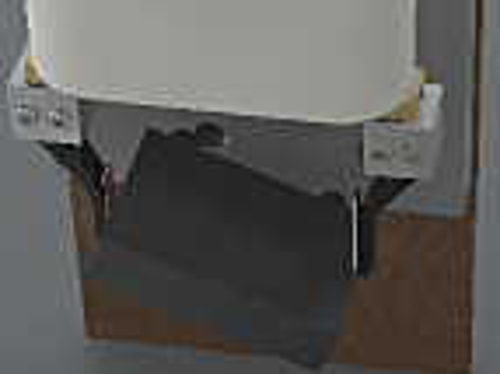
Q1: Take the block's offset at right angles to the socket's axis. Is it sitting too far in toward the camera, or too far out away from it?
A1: Too far out away from it
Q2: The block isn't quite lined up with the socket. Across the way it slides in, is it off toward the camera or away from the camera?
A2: away
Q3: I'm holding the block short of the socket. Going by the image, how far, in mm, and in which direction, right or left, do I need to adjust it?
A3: 5.6 mm, right
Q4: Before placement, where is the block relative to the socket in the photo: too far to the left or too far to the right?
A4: It's too far to the left.
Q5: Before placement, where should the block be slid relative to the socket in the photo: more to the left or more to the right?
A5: It should be slid more to the right.
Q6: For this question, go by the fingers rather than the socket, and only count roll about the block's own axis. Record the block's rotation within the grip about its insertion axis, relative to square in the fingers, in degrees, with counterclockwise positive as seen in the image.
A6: -22°
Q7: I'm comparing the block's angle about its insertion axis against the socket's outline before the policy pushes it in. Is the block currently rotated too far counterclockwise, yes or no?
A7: No.
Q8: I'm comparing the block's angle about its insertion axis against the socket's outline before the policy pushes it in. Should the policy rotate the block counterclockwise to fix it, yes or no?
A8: Yes.
